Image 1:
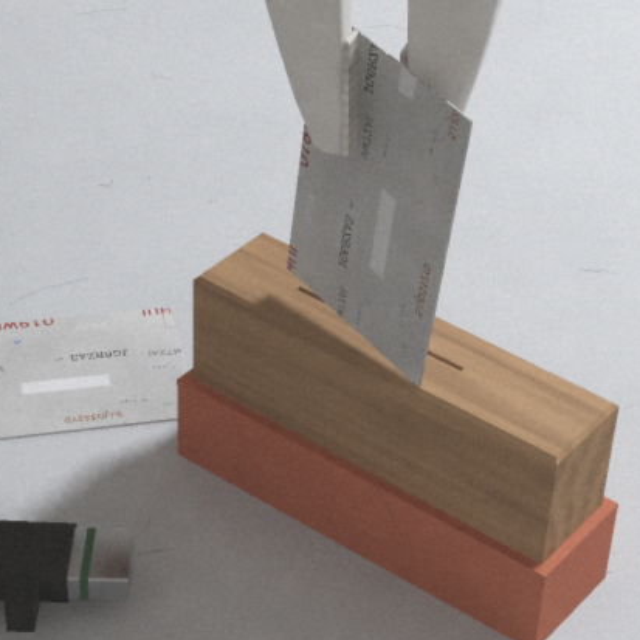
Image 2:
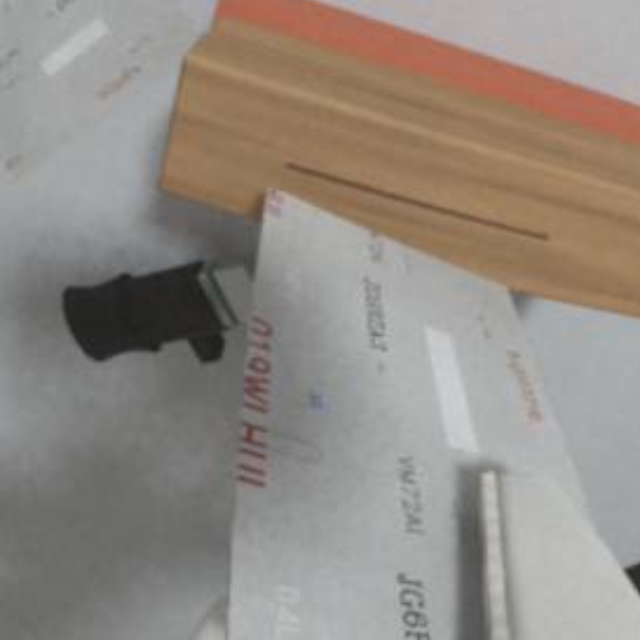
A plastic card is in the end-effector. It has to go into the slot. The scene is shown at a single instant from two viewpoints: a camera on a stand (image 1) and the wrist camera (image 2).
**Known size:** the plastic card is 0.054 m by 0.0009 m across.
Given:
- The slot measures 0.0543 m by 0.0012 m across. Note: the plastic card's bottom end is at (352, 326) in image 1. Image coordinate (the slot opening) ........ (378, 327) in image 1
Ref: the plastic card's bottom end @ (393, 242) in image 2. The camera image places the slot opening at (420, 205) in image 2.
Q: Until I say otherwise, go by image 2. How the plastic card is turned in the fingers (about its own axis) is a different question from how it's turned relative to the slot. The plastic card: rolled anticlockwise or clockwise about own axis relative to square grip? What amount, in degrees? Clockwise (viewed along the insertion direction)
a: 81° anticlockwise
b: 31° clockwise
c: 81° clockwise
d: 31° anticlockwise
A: b
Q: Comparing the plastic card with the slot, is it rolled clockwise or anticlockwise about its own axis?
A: clockwise
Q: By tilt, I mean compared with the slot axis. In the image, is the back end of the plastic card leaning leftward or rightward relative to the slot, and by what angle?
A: Rightward, 5°
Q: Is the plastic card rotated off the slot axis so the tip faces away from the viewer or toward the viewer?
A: toward
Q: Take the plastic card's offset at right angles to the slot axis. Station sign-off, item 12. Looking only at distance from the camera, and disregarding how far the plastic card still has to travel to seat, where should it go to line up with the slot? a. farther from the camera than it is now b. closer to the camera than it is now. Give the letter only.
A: b
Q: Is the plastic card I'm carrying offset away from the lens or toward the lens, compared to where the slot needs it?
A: It's offset away from the lens.
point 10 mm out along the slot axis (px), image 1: (380, 297)
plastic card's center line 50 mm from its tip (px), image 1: (375, 178)
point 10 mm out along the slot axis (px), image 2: (422, 231)
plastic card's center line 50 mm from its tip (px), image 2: (428, 445)
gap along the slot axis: 0.003 m
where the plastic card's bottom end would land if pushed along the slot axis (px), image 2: (393, 233)
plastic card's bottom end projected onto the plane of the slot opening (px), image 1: (351, 336)
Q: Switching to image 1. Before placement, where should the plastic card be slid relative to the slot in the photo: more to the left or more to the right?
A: It should be slid more to the right.
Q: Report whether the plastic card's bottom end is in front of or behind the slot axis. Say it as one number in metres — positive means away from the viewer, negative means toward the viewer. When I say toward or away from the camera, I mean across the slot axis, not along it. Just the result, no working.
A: -0.005
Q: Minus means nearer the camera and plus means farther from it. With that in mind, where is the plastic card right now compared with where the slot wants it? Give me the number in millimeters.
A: -5 mm
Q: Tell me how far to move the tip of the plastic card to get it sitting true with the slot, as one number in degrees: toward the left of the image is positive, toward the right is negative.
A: -4°
